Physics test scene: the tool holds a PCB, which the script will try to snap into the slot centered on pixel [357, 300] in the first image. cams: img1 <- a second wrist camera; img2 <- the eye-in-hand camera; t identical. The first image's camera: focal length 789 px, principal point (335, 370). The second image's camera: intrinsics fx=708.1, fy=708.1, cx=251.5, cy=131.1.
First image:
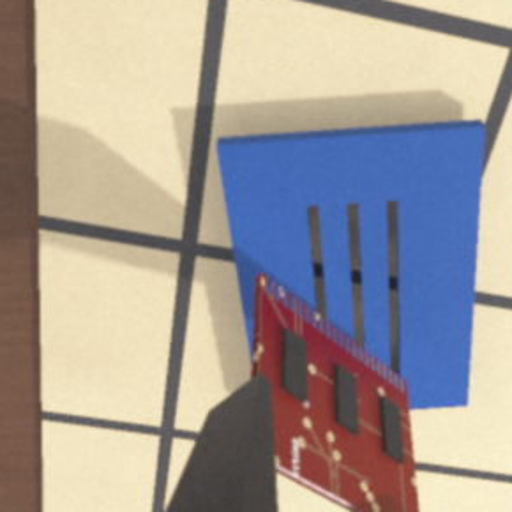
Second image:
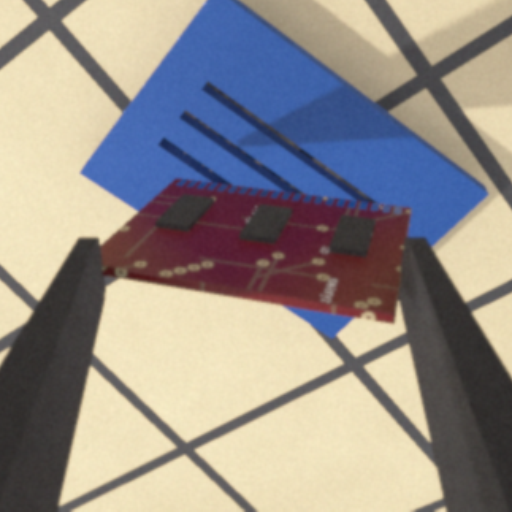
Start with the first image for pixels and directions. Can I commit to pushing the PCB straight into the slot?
No. Tilt the PCB's tail end 15° toward the camera, pivoting on its leading end. Roll it 37° clockwise, as seen from its tail end. Move the PCB 4 mm right and 1 mm away from the camera. Then push it straight in.
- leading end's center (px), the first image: (337, 332)
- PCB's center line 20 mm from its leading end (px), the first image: (340, 418)
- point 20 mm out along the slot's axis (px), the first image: (362, 360)
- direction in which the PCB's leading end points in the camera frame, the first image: [-0.03, -0.80, 0.60]
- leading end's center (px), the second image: (289, 195)
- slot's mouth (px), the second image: (273, 177)
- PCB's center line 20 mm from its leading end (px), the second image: (261, 239)
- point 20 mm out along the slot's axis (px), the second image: (267, 232)
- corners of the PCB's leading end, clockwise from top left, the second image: (178, 177), (410, 206), (409, 215), (178, 185)
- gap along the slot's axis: 12 mm
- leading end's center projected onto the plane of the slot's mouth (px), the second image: (290, 165)
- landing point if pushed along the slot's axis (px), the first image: (335, 298)

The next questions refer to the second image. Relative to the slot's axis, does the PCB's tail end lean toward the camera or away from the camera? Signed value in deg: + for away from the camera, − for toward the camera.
-9

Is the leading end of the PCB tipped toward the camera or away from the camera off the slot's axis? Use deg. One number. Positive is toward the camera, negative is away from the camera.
-9

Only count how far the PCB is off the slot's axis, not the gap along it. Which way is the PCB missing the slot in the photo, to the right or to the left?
It's missing it to the right.

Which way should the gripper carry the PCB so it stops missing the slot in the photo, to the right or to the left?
It should carry it to the left.
